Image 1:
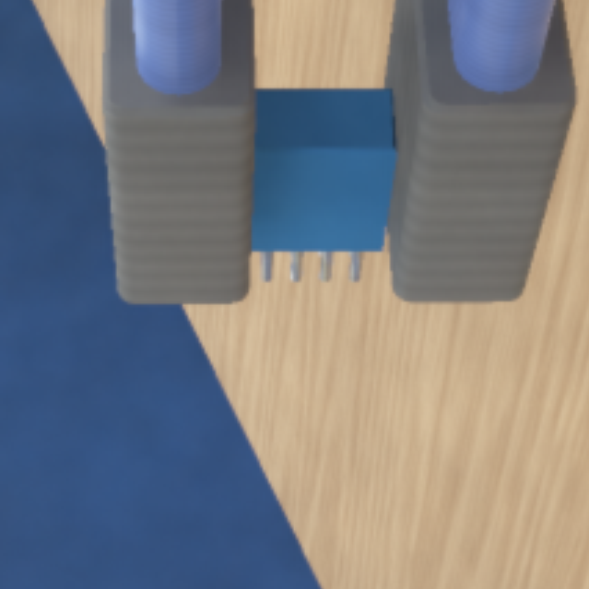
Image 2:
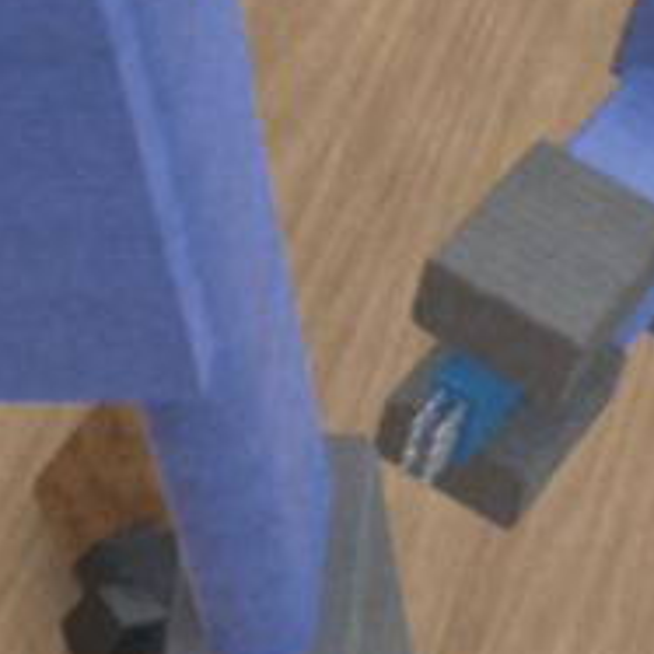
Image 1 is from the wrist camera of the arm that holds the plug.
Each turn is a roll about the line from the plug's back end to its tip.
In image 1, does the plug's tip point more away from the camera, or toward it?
Away
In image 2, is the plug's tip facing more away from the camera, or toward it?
Toward
